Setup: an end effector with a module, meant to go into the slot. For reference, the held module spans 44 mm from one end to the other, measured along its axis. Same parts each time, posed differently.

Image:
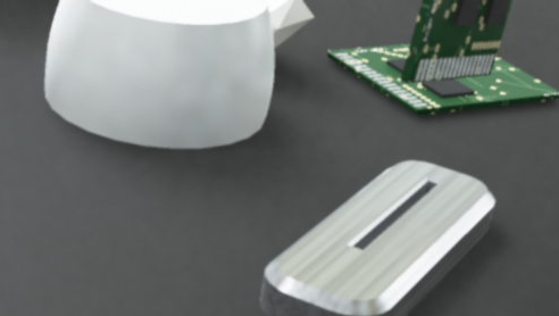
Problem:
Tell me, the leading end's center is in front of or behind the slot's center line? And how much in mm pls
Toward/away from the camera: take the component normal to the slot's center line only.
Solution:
1.0 mm in front

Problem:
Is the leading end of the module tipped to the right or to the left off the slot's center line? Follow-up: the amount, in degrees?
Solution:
3.4° left
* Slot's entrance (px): [397, 211]
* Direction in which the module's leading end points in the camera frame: [-0.22, 0.92, 0.31]
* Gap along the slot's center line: 27.7 mm

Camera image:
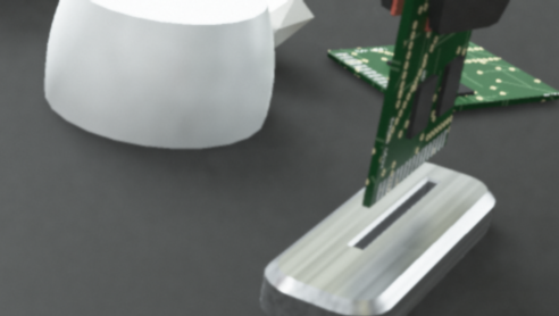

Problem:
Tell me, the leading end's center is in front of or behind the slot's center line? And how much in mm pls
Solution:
0.1 mm behind

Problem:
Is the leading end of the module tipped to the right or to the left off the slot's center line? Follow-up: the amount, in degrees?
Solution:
0.1° left
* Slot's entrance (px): [397, 211]
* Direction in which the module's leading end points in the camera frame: [-0.12, 0.87, 0.48]
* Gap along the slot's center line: 7.6 mm

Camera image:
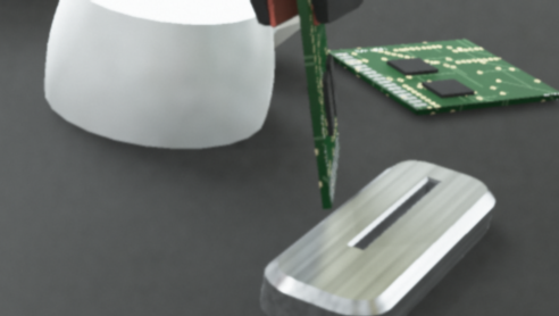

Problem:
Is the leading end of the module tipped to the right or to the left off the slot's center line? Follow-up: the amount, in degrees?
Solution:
17.0° right
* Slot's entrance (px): [397, 211]
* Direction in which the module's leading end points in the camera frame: [0.15, 0.93, 0.33]
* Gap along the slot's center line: 4.9 mm

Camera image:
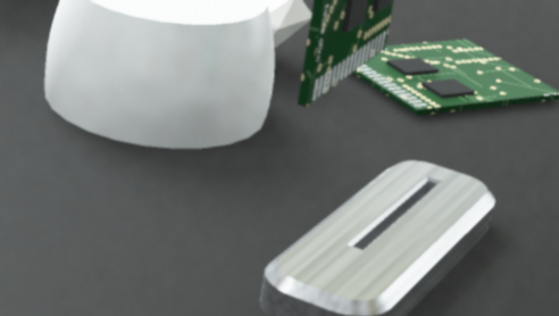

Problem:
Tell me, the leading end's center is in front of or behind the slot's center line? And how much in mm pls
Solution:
13.0 mm in front

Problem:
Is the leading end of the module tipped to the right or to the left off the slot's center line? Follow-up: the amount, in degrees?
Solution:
1.0° right
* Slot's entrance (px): [397, 211]
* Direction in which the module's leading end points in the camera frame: [-0.10, 0.88, 0.47]
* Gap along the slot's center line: 28.9 mm

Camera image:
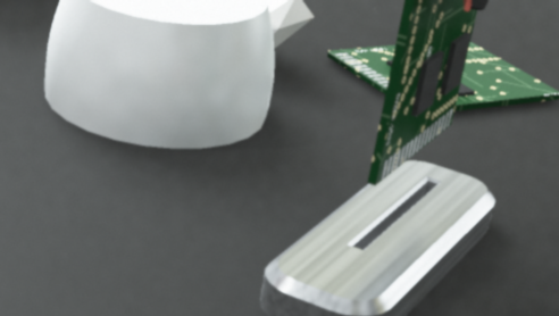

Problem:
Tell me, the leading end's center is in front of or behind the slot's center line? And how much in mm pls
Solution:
0.1 mm in front

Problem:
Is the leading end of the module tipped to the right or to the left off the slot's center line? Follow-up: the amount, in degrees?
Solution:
0.1° right
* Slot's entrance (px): [397, 211]
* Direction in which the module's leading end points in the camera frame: [-0.12, 0.87, 0.48]
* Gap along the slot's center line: 12.0 mm

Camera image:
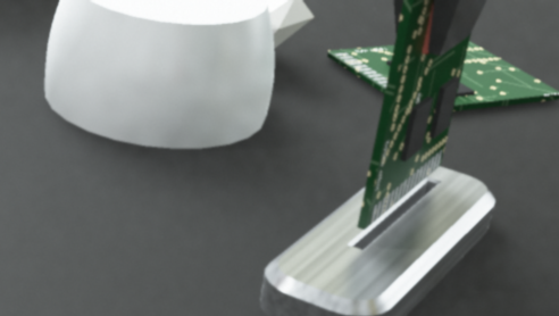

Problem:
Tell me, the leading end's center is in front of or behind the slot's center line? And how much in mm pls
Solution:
0.0 mm

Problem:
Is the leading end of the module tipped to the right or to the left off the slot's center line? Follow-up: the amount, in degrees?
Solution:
0.0°
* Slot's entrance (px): [397, 211]
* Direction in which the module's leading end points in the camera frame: [-0.12, 0.87, 0.48]
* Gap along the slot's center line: 3.3 mm

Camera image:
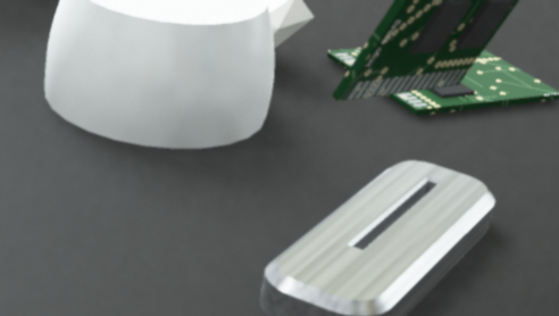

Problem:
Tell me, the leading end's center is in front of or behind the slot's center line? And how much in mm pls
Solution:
11.2 mm in front

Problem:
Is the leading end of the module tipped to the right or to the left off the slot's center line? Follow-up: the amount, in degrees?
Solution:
21.1° left
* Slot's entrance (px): [397, 211]
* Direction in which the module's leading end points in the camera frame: [-0.44, 0.70, 0.57]
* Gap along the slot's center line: 27.4 mm

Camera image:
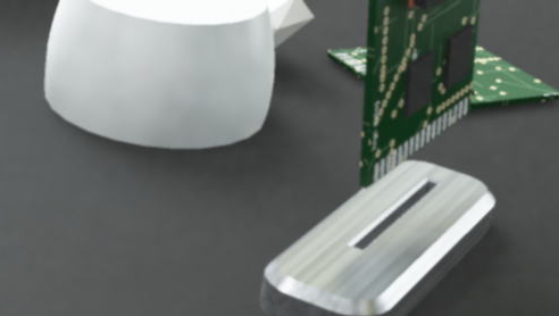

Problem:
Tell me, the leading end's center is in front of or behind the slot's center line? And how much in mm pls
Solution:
5.9 mm behind

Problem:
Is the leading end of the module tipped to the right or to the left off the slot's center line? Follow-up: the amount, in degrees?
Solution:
7.2° right
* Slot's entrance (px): [397, 211]
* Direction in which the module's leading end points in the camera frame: [0.03, 0.84, 0.55]
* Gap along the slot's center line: 10.7 mm
